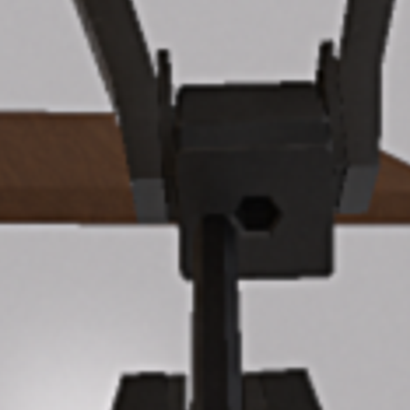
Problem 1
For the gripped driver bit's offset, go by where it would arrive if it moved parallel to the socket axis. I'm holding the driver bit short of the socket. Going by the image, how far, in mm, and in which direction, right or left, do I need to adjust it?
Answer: 6 mm, right

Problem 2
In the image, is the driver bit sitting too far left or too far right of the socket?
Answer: Left

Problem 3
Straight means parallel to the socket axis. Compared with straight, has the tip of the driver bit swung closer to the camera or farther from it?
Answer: farther

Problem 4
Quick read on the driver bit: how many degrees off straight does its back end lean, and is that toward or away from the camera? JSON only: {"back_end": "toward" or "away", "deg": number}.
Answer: {"back_end": "toward", "deg": 2}

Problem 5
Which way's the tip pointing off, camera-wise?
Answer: Away from the camera.
